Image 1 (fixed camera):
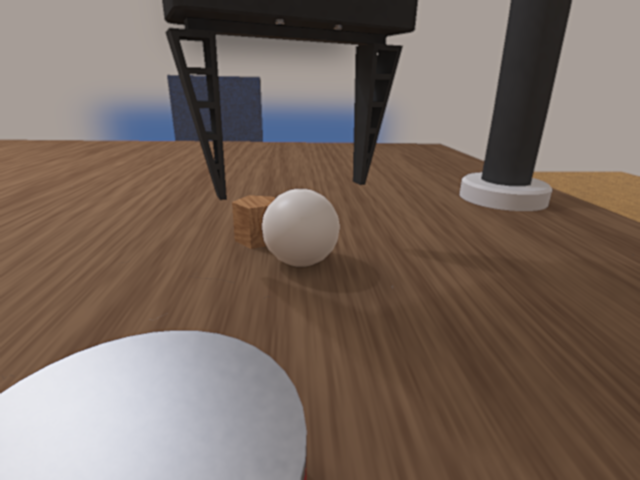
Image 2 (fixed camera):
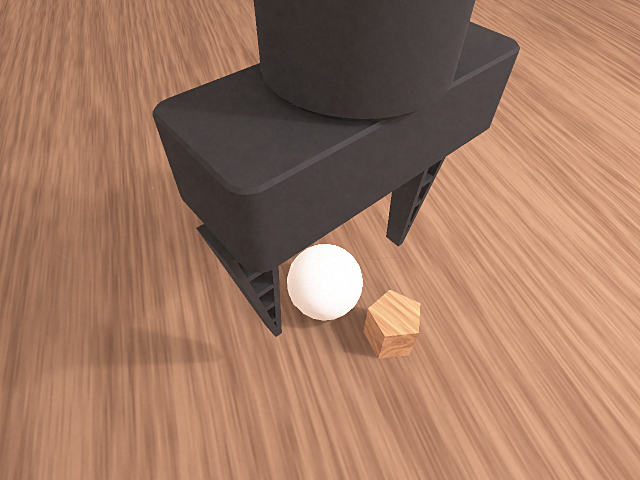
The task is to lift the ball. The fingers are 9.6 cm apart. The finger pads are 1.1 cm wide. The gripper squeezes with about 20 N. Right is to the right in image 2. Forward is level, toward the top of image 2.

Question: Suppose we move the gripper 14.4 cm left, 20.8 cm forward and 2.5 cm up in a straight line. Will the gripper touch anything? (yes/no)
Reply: no
